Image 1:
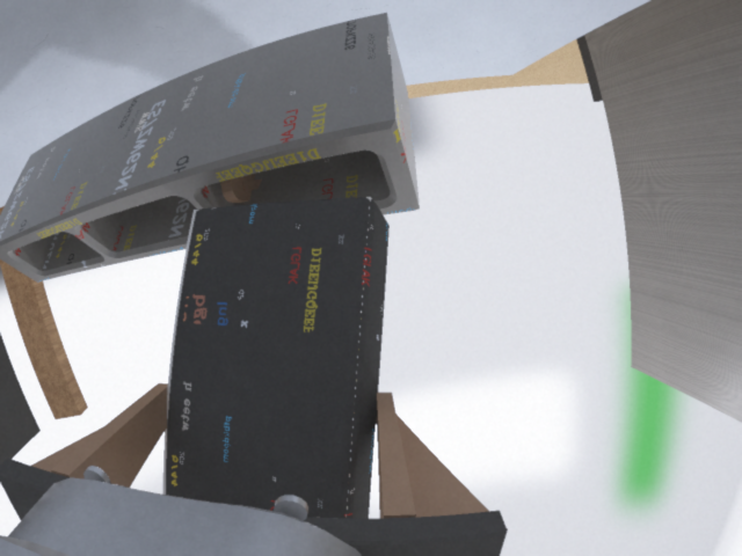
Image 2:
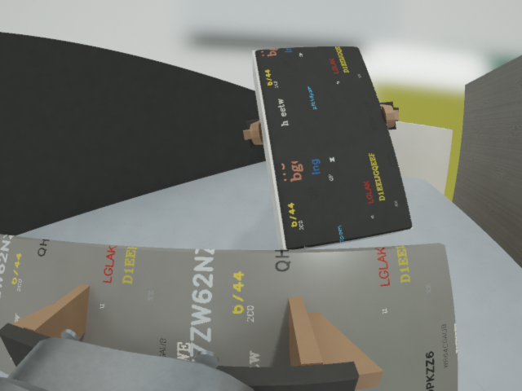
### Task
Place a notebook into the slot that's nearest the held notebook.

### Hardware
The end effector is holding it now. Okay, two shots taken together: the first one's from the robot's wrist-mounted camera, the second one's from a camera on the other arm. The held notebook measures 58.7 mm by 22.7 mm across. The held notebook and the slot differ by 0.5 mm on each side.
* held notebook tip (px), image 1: (289, 216)
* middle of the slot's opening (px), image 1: (291, 196)
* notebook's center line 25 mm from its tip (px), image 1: (278, 297)
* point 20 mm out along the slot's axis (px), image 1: (285, 251)
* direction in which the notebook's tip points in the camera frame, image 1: [0.07, -0.97, 0.23]
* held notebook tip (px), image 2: (346, 241)
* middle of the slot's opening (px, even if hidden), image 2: (348, 258)
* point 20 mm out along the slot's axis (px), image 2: (344, 215)
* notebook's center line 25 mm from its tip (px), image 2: (336, 187)
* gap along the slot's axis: 7.7 mm
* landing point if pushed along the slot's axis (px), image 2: (348, 258)
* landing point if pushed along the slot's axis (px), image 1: (291, 196)
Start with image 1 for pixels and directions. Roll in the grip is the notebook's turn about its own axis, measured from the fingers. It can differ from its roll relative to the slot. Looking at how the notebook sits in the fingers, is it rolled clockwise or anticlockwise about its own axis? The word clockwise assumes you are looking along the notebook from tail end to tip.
anticlockwise
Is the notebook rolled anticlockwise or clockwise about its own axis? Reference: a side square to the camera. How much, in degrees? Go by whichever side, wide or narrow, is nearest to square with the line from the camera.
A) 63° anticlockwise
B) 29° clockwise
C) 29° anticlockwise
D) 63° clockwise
C
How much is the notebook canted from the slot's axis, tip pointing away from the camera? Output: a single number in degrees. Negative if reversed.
-15
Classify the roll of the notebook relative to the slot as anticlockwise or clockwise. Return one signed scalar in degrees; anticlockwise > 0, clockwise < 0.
0
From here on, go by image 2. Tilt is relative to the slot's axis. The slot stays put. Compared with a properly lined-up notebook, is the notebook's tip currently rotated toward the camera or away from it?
The tip is rotated 14° away from the camera.
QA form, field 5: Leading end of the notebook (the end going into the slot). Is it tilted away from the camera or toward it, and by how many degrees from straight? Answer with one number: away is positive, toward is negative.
14°
